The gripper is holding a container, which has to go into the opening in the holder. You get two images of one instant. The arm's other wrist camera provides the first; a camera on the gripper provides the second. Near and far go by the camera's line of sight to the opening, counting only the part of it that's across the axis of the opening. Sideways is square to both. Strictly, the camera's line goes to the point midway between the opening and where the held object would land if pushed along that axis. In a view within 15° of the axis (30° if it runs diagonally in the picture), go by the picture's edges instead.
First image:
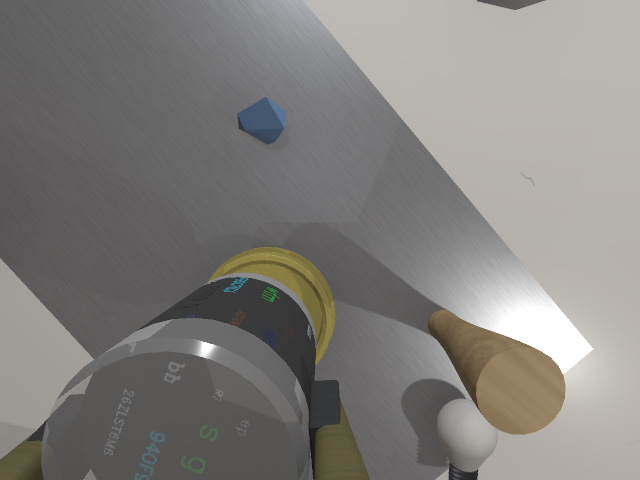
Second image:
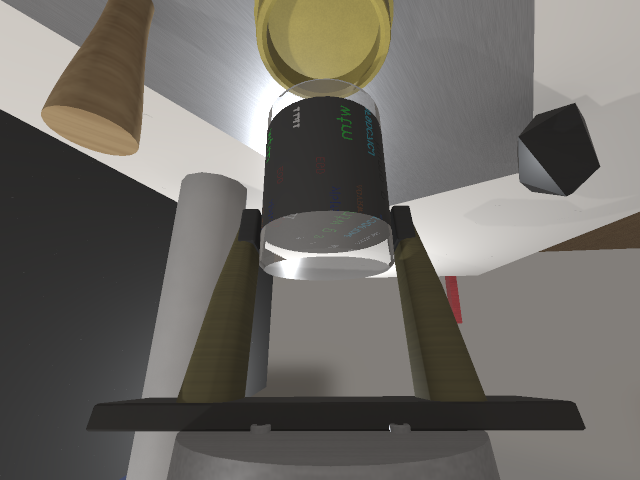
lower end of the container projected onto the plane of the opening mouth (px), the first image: (262, 312)
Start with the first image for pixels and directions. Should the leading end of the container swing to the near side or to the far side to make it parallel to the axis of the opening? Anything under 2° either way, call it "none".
far side
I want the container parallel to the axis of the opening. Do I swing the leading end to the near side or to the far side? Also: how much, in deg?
far side, 2°
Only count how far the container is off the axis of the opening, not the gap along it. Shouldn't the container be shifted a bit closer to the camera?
No
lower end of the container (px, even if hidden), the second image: (323, 125)
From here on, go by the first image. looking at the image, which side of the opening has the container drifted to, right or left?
left
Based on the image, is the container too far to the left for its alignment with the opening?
Yes
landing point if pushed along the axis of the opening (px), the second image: (324, 58)
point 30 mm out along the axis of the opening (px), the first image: (253, 343)
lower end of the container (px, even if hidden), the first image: (246, 340)
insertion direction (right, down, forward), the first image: [-0.01, -0.06, 1.00]
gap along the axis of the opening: 41.4 mm
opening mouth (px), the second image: (323, 49)
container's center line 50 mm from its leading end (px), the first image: (204, 414)
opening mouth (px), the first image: (263, 322)
